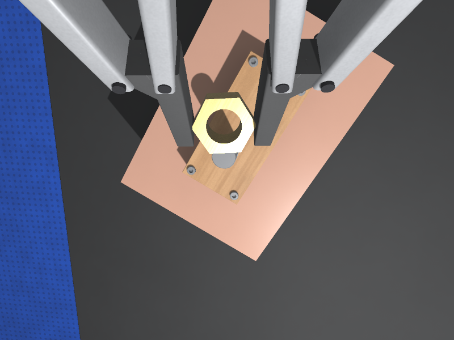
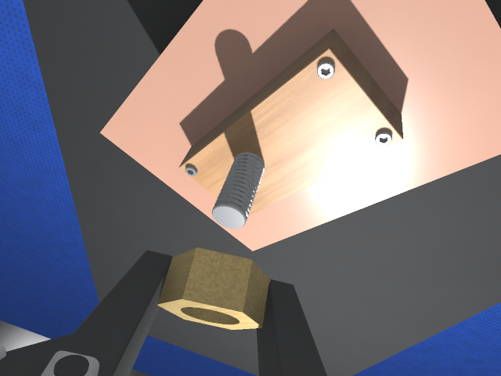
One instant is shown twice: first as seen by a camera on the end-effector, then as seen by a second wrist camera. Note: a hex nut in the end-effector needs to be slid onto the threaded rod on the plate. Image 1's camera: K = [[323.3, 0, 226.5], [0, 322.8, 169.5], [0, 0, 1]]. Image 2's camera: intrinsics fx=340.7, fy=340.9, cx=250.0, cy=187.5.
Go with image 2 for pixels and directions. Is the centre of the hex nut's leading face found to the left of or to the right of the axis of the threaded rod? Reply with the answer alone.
Right
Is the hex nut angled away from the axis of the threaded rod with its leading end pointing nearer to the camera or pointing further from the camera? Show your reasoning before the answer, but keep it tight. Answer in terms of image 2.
If it were straight, the hex nut would be seen about 62° from end-on
It's seen about 72° from end-on
Its back end leans 72 - 62 = 10° further from the camera, so its leading end points nearer to the camera
Answer: Nearer
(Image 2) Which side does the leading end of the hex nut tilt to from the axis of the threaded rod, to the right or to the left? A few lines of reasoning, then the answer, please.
Leading end at [221, 268]
10 mm back along its center line: [213, 302]
If it were straight, that would be at [209, 299]
The difference has a component of 4.6 px to the right
At about 3.65 px/mm, that's 4.6 / 3.65 = 1.3 mm
Its back end leans asin(1.3 / 10) = 7° that way, so its leading end points to the left
Answer: Left
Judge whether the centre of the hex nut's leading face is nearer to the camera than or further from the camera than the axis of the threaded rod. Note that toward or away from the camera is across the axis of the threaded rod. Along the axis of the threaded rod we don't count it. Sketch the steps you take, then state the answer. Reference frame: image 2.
Image 2: leading end at [221, 268], threaded rod at [228, 217]
Image 1: leading end at [223, 118], threaded rod at [223, 156]
Let g be the gap along the axis, d the offset away from image 2's camera, and s the offset to the right in image 2
s ≈ 3.9 mm
In image 2 it looks 14.4 mm out along the axis: 0.81 g + 0.59 d - 0.01 s = 14.4
In image 1 it looks -16.5 mm out along the axis: 0.25 g + 0.87 d - 0.43 s = -16.5
Solving: g = 38.2 mm, d = -28.0 mm
Answer: Nearer
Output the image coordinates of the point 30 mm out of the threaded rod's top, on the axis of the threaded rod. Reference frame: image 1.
[217, 168]
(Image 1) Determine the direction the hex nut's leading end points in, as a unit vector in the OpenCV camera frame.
[-0.01, -0.42, 0.91]
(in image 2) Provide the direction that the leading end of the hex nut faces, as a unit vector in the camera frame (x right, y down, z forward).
[0.17, -0.83, 0.53]
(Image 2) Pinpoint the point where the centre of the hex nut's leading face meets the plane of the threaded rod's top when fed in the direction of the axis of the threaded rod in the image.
[253, 178]
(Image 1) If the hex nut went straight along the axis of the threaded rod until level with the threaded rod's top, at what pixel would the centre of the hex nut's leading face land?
[231, 112]
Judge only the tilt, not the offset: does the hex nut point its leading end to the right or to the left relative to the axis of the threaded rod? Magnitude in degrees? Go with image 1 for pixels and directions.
7 deg left
